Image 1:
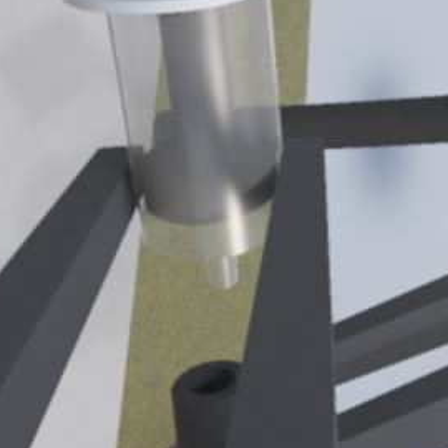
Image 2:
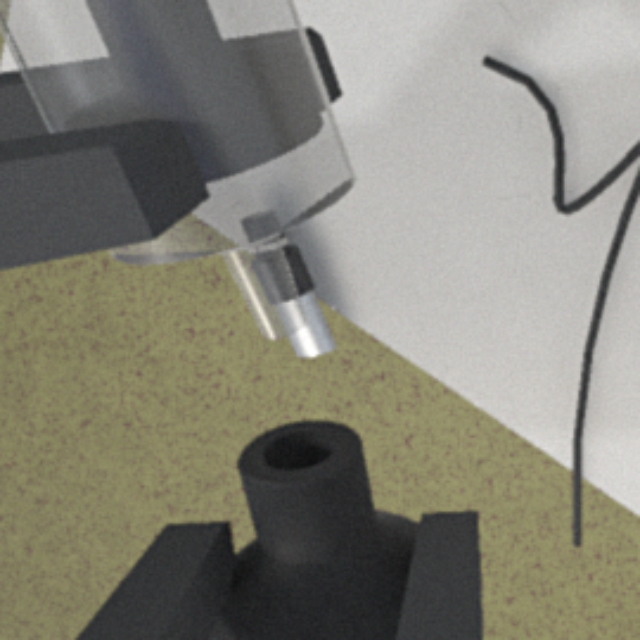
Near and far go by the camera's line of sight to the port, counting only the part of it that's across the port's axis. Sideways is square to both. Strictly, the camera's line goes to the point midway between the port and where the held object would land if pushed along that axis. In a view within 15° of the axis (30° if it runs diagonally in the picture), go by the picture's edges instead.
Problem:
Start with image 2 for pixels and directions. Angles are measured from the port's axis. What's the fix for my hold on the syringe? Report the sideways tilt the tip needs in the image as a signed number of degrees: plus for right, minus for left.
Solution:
-9°
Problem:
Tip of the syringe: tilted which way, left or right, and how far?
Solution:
9° to the right
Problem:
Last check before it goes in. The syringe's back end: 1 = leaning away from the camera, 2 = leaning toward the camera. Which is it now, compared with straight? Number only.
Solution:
1
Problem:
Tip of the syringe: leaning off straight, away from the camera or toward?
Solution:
Toward
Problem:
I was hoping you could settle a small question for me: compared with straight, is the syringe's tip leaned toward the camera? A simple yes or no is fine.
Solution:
Yes
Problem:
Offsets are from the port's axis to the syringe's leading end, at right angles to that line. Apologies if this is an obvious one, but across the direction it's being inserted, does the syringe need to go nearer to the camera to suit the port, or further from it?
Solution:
further
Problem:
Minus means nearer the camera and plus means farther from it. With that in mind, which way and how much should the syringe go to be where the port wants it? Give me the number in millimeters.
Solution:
+3.9 mm
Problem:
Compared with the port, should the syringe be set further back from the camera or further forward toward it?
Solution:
Further back
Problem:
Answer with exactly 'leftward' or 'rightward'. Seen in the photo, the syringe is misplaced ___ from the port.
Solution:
rightward
